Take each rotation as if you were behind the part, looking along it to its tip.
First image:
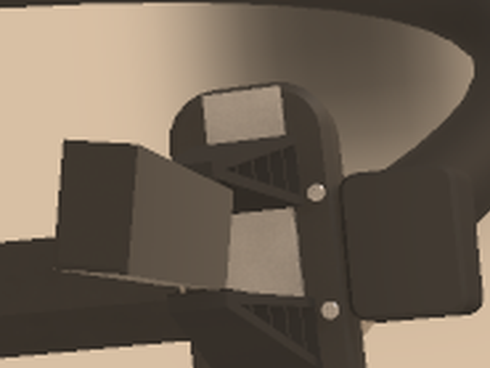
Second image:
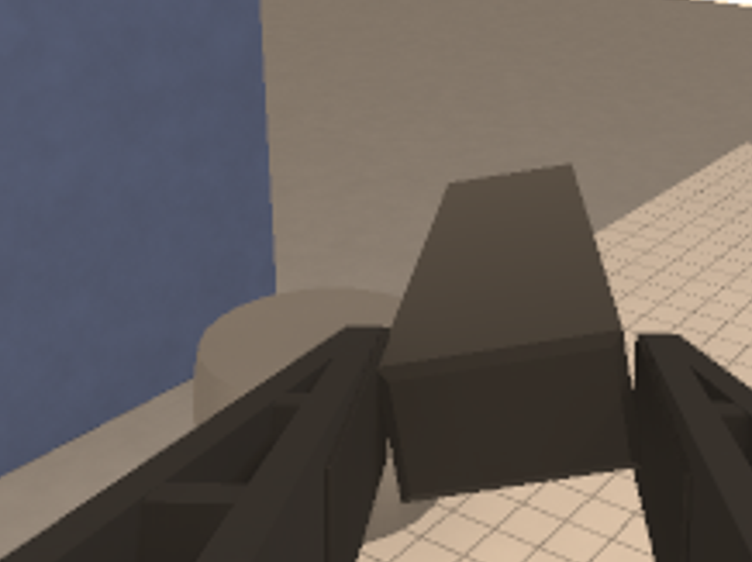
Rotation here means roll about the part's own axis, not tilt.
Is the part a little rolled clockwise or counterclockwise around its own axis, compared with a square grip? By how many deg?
counterclockwise, 11 deg
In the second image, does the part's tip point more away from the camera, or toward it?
away
